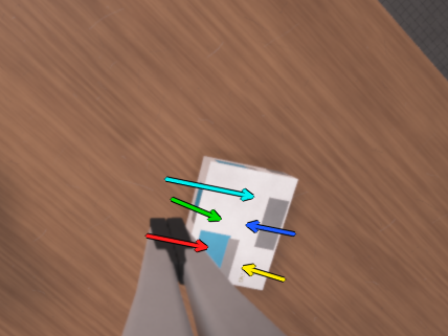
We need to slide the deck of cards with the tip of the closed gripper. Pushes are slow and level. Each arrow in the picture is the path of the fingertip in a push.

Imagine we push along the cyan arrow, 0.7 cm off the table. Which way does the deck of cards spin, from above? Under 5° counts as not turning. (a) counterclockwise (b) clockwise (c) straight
b
